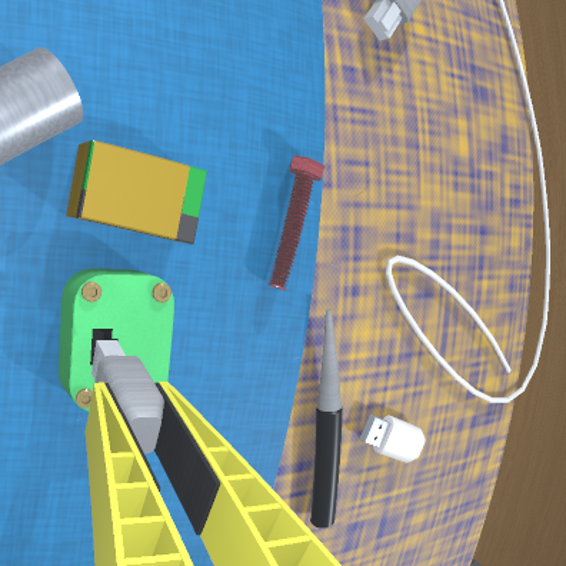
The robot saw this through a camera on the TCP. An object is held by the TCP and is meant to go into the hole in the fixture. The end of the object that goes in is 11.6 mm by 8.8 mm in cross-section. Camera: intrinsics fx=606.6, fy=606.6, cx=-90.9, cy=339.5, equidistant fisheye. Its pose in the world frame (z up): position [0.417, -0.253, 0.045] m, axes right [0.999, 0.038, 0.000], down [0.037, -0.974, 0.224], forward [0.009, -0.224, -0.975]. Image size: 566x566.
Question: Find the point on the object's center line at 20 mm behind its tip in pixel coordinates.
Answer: (120, 390)
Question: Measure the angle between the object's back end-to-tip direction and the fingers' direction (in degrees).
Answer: 2
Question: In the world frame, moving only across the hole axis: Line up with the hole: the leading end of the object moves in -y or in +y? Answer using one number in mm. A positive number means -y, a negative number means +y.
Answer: -0.9
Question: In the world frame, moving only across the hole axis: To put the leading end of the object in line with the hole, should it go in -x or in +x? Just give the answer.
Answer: +x
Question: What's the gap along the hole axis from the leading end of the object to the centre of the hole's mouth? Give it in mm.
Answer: 9.6 mm
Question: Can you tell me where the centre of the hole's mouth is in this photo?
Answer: (101, 346)
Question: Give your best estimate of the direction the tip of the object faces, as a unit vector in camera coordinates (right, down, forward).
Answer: [0.04, -0.45, 0.89]
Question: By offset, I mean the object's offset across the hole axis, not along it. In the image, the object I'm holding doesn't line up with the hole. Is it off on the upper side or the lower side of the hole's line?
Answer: lower
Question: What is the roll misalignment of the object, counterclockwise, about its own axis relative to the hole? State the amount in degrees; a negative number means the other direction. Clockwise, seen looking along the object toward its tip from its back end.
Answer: 0
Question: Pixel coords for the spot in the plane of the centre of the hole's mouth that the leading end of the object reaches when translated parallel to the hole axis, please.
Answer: (94, 349)
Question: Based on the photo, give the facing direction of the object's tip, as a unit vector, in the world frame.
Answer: [0.03, 0.24, -0.97]
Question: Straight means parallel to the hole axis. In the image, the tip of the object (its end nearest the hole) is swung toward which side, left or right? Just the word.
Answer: right
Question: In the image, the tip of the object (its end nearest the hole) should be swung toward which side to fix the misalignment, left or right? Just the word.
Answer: left
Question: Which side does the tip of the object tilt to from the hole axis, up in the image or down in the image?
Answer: up
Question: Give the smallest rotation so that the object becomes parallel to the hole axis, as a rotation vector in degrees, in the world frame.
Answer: [-14, 2, 0]
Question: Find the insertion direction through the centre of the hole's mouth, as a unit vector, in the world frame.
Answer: [0.00, 0.00, -1.00]
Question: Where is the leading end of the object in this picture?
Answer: (103, 356)
